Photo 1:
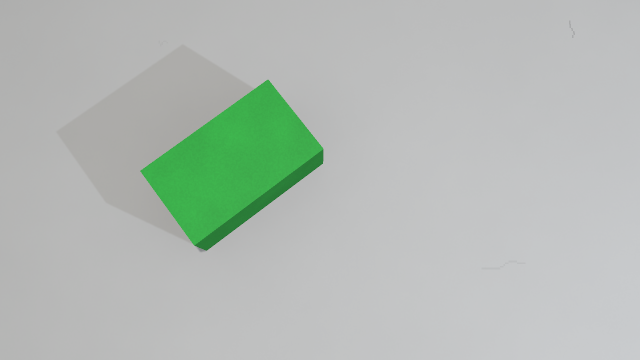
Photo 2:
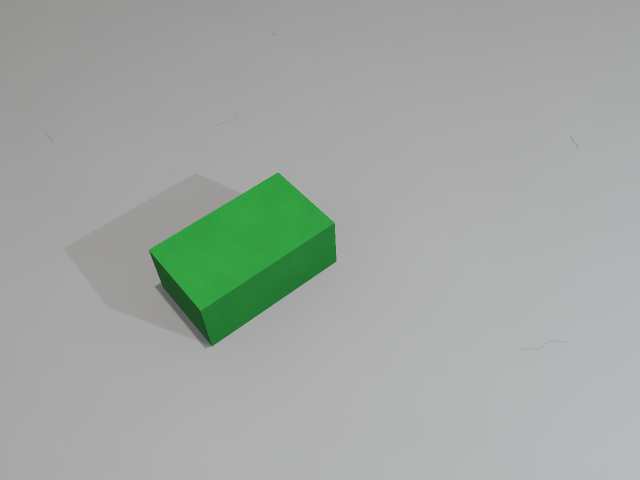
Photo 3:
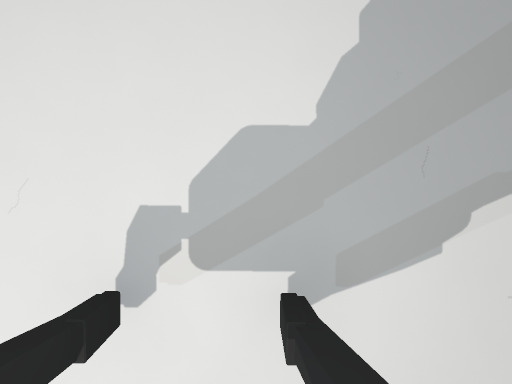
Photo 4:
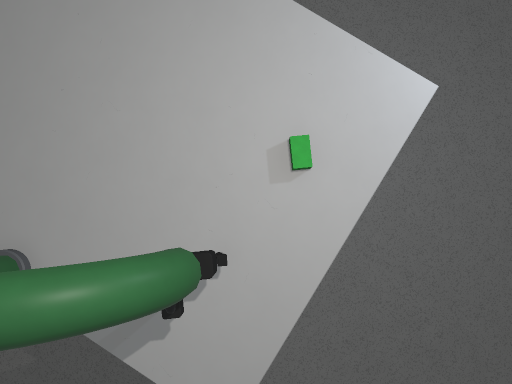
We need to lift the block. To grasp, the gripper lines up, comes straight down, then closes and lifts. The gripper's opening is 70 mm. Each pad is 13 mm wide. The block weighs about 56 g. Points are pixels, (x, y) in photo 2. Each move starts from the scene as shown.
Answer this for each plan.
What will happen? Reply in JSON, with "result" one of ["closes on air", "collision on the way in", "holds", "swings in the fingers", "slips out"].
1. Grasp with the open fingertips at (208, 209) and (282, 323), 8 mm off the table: {"result": "holds"}
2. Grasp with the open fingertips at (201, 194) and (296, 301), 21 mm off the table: {"result": "holds"}
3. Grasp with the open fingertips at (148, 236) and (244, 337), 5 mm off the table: {"result": "holds"}
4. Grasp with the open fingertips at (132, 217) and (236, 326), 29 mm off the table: {"result": "closes on air"}
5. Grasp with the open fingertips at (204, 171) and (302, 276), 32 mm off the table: {"result": "closes on air"}
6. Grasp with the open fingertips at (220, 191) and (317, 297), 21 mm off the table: {"result": "holds"}
